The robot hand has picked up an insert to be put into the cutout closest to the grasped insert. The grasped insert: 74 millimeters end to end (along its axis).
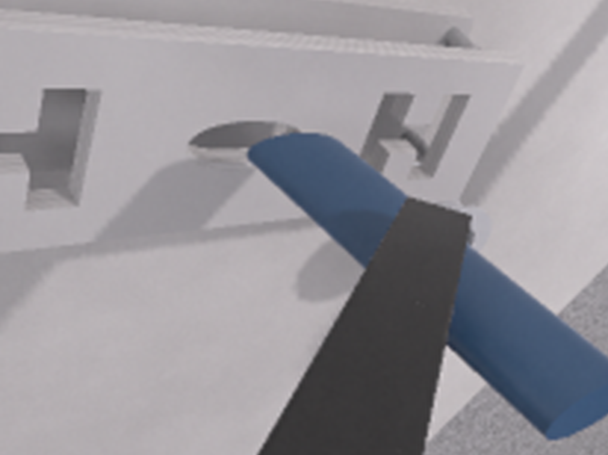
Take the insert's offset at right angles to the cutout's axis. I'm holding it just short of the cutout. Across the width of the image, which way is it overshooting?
To the right.

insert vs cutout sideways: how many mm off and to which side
6.4 mm, right

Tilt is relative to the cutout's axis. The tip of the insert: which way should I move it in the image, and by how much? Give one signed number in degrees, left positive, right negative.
-7°

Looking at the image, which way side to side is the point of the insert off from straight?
Left

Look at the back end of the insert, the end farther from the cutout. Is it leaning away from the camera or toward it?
Toward it

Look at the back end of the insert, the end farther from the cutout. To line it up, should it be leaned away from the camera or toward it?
Away

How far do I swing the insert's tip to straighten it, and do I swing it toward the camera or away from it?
7°, toward the camera

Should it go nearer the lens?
No

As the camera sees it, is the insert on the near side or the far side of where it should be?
the near side
